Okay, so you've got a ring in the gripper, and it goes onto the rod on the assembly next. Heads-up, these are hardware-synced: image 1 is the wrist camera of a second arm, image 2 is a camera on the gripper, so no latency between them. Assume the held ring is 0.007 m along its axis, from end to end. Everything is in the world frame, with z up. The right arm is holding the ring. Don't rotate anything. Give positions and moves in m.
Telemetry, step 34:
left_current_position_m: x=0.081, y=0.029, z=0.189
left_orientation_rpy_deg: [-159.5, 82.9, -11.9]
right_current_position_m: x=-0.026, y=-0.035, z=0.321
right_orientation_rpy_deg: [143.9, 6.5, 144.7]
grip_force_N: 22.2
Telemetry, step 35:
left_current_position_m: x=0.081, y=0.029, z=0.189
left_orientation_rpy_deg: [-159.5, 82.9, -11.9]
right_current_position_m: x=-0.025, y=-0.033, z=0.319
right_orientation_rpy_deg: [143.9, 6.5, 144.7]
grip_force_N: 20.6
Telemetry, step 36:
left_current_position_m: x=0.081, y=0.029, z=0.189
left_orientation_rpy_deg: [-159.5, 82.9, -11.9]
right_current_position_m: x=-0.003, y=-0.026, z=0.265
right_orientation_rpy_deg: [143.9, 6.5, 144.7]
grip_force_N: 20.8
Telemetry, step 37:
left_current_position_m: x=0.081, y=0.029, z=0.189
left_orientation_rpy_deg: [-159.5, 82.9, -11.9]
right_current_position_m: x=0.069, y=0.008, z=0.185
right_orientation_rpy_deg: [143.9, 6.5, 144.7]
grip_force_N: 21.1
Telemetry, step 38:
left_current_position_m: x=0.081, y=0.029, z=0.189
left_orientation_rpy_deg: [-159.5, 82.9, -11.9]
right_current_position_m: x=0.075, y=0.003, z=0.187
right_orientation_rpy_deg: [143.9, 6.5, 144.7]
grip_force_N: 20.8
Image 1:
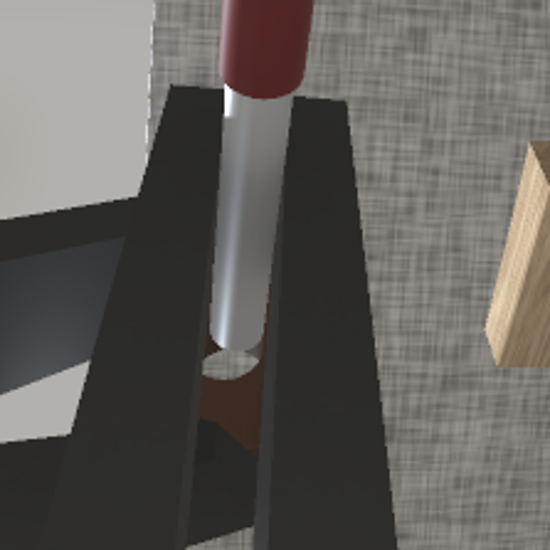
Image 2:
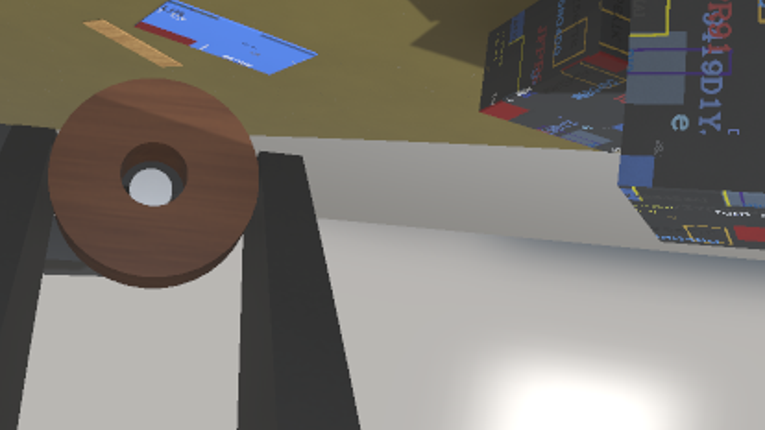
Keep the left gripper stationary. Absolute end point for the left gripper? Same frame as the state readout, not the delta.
x=0.081, y=0.029, z=0.189
